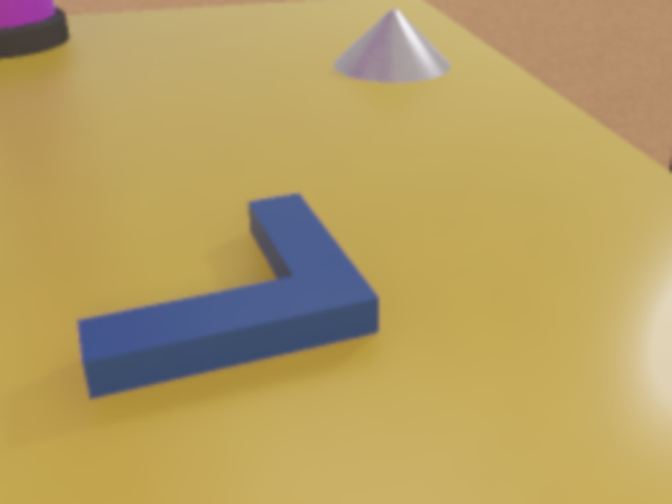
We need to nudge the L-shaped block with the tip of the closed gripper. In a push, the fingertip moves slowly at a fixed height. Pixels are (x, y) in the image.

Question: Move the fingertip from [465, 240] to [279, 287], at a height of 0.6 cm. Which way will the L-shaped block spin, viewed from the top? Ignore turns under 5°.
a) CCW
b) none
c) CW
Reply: b
